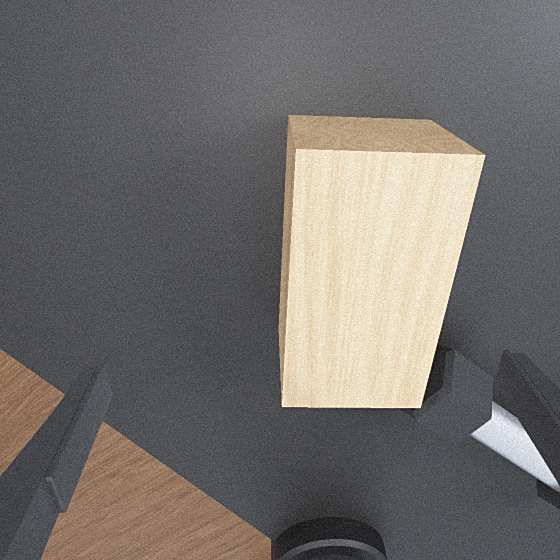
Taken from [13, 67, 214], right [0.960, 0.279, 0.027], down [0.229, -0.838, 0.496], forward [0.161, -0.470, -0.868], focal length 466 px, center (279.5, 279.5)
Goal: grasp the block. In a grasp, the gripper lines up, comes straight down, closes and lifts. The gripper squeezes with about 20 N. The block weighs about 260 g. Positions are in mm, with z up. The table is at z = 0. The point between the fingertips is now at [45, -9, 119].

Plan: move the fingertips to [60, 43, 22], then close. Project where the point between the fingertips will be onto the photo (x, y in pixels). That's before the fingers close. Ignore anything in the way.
[361, 117]

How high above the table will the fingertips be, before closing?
22 mm

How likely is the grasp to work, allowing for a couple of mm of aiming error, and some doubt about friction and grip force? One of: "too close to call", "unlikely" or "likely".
too close to call
